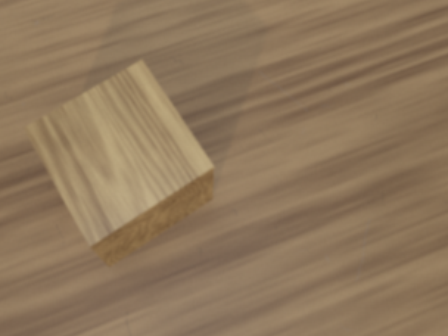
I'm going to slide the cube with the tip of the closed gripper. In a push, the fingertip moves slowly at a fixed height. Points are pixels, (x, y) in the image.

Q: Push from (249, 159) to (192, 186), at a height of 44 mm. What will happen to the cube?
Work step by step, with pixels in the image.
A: In the image, it goes mostly left.
The center of mass is at (125, 166). Projected to the push's height, it's at (121, 157).
The push's line passes below the center of mass.
Pushing left, below the center of mass, turns it clockwise.
Answer: It slides, and turns clockwise by about 15° (seen from above).
